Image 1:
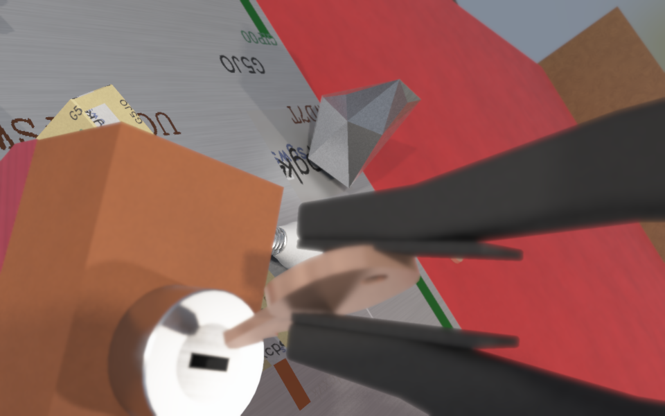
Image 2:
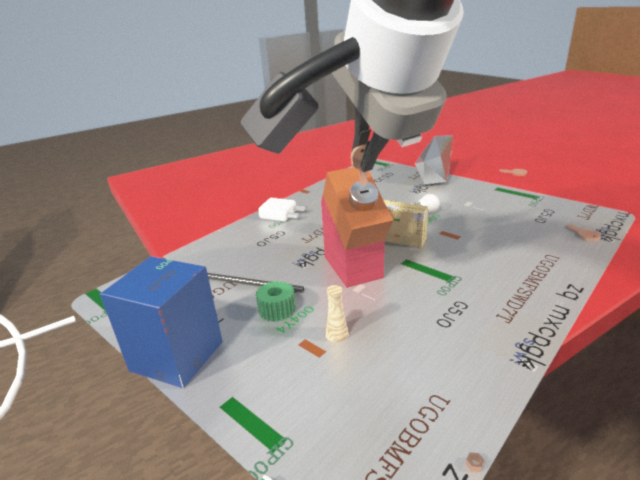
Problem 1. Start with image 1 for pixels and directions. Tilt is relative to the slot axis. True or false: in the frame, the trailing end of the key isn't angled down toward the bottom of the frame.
True
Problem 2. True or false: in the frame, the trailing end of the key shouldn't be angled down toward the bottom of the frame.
False
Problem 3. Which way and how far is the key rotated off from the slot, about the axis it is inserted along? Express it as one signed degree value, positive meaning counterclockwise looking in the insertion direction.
+7.6°
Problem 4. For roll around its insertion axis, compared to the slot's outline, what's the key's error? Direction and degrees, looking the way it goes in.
Counterclockwise 7.6°
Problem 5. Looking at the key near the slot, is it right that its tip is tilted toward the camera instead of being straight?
No
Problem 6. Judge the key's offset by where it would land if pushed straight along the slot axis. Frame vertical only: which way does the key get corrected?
Toward the bottom
